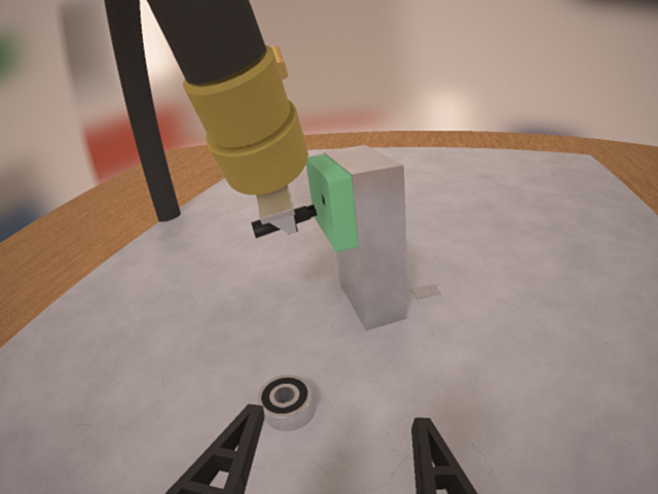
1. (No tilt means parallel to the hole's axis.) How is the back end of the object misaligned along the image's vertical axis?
Tilted down

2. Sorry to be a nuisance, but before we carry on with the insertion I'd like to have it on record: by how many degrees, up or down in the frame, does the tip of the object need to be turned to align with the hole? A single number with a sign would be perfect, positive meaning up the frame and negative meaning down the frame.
-6°

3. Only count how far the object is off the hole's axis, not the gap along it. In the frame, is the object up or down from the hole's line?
It's down from the line in the frame.

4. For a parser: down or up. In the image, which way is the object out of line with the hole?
down

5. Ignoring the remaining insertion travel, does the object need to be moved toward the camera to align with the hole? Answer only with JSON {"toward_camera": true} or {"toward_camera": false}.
{"toward_camera": true}
